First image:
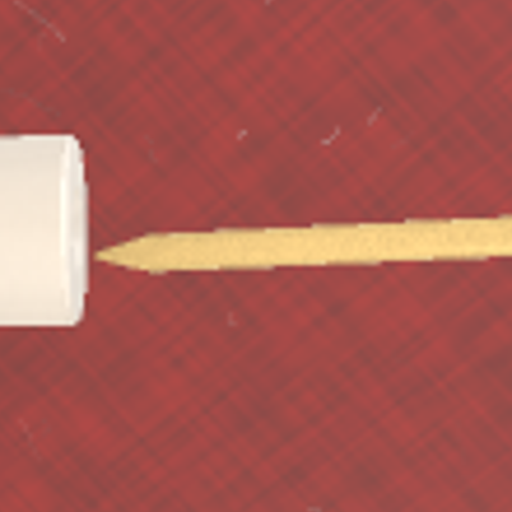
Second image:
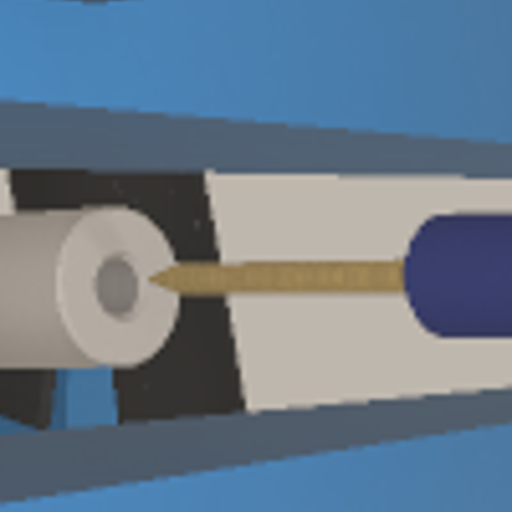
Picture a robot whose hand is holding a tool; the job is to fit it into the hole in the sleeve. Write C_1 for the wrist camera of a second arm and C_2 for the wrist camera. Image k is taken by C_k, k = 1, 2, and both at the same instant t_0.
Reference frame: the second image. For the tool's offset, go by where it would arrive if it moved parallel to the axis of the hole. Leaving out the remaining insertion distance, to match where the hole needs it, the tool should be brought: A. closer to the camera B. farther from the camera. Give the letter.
A
